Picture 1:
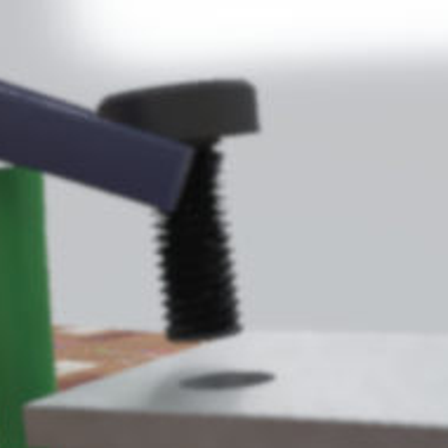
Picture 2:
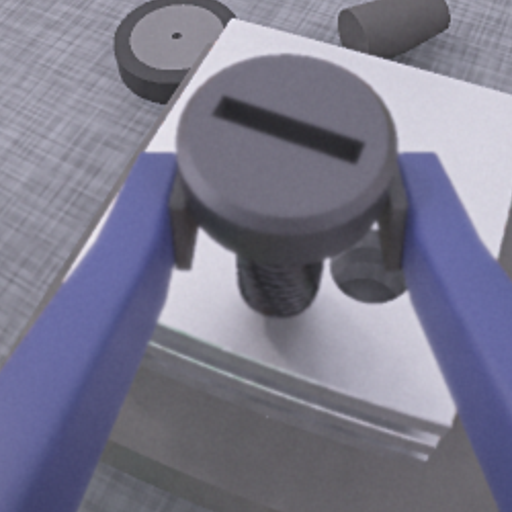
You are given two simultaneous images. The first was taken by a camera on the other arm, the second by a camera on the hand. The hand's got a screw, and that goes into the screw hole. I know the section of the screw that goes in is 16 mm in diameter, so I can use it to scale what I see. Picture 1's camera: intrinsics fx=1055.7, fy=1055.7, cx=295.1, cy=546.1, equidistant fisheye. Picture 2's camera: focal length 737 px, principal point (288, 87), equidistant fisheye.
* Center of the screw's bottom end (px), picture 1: (204, 335)
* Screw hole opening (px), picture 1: (227, 380)
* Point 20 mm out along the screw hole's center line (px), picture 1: (219, 268)
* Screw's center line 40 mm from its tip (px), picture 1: (180, 132)
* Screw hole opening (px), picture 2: (372, 265)
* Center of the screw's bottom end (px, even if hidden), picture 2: (278, 282)
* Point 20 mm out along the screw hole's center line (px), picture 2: (383, 211)
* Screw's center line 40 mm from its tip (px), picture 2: (285, 165)
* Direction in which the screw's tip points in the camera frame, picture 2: [-0.04, 0.64, 0.77]
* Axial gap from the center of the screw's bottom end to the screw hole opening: 5.6 mm
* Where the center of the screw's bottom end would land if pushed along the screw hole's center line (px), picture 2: (279, 296)
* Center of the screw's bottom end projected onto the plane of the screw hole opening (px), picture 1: (206, 363)

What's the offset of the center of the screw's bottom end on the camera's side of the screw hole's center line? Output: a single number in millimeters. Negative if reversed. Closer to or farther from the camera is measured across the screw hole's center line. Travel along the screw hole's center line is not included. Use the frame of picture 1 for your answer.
-19.6

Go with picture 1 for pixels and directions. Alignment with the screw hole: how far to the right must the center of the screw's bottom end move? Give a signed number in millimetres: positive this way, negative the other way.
3.6

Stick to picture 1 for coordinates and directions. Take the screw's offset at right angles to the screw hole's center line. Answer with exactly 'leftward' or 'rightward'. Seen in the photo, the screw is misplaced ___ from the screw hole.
leftward

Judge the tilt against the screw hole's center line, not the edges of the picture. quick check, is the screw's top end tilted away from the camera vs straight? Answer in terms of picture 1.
no

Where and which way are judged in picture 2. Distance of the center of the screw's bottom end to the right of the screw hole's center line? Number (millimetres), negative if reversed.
-17.9

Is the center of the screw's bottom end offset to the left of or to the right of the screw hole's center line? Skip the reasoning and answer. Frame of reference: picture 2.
Left
